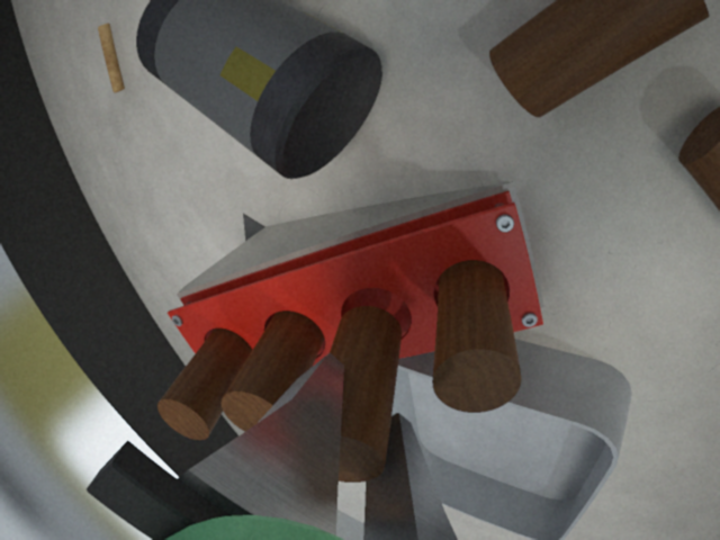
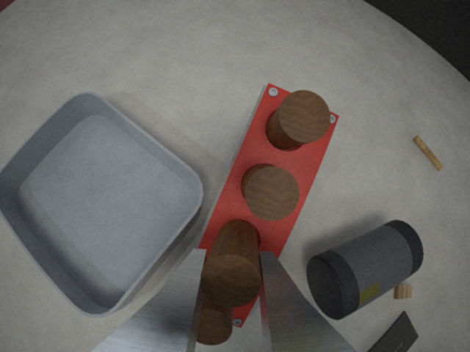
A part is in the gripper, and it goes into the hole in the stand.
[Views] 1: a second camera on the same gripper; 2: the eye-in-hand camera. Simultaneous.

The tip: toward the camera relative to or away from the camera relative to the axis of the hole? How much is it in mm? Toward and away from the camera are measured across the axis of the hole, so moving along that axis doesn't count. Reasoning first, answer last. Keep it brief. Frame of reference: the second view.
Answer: The second view: tip at (237, 239), hole at (238, 240)
The first view: tip at (369, 332), hole at (375, 318)
Let g be the gap along the axis, d the offset away from the second view's camera, and s the offset to the right in the second view
s ≈ -1.0 mm
In the second view it looks -1.1 mm out along the axis: 0.29 g + 0.96 d + 0.01 s = -1.1
In the first view it looks 6.1 mm out along the axis: 0.6 g - 0.67 d - 0.43 s = 6.1
Solving: g = 6.1 mm, d = -3.0 mm
=> 3.0 mm toward

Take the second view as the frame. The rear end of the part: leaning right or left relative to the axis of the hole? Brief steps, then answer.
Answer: Tip at (237, 239)
50 mm back along its center line: (232, 270)
If it were straight, that would be at (236, 268)
The difference has a component of 3.9 px left
At about 2.11 px/mm, that's 3.9 / 2.11 = 1.8 mm
Its rear end leans asin(1.8 / 50) = 2° that way, so its tip points right
=> left

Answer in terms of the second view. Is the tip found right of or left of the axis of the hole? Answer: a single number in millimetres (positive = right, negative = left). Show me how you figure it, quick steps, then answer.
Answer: Tip at (237, 239), hole at (238, 240)
Gap along the axis ≈ 6.1 mm
Pushed straight in, it lands at (237, 236)
Its miss has a component of 1.5 px left
Scale that way ≈ 1.47 px/mm
Offset = 1.5 / 1.47 = 1.0 mm
=> -1.0

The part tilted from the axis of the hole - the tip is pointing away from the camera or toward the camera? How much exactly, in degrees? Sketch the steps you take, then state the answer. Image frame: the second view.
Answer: If it were straight, the part would be seen about 17° from end-on
It's seen about 18° from end-on
Its rear end leans 18 - 17 = 1° away from the camera, so its tip points toward the camera
=> 1° toward

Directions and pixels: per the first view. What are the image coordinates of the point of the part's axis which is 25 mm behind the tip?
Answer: (360, 374)

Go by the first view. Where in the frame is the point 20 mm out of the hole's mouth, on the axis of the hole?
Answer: (367, 349)

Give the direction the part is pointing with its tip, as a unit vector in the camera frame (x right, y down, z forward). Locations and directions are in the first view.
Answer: [0.16, -0.49, 0.85]

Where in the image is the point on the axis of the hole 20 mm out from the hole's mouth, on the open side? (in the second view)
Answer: (238, 250)

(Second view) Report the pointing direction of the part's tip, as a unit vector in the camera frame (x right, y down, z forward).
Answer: [0.05, -0.06, 1.00]

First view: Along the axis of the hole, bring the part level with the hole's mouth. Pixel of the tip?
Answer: (372, 323)

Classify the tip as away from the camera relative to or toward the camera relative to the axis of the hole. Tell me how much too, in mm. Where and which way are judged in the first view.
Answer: 3.1 mm away

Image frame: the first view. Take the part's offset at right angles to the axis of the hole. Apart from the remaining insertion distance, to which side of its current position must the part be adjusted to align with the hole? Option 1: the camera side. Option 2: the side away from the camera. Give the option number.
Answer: 1
